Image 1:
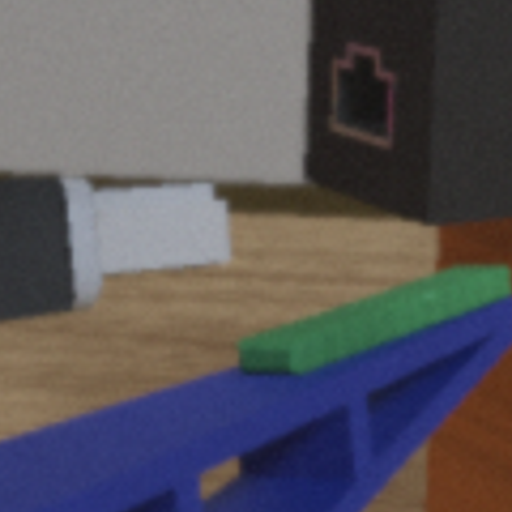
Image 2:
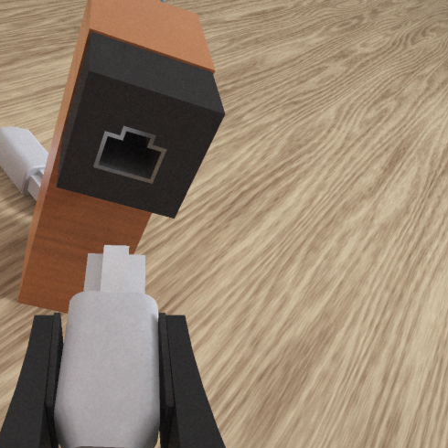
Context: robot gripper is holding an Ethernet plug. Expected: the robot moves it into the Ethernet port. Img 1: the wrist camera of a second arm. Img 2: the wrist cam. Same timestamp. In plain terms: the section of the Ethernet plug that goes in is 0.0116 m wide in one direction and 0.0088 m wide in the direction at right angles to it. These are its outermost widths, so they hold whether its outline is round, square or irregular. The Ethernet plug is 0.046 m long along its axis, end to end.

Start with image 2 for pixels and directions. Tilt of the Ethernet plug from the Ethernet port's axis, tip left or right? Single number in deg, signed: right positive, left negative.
3

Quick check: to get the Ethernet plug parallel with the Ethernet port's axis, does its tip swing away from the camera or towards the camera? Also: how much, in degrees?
1° towards

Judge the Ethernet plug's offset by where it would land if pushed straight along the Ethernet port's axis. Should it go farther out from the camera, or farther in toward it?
Farther in toward the camera, 13.2 mm.

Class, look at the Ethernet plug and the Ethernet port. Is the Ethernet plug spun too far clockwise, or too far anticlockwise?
anticlockwise

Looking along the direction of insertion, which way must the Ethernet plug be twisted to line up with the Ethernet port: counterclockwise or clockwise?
clockwise
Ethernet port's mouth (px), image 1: [362, 102]
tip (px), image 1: [208, 235]
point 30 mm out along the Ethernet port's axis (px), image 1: [116, 117]
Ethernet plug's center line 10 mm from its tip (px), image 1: [120, 242]
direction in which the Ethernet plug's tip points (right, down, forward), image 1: [0.81, -0.01, 0.59]
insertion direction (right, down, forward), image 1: [0.78, -0.02, 0.63]
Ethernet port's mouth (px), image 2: [129, 158]
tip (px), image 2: [116, 265]
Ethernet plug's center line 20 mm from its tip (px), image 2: [112, 336]
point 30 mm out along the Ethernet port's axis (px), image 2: [133, 247]
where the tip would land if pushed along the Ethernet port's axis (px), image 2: [115, 210]
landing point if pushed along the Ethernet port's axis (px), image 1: [362, 218]
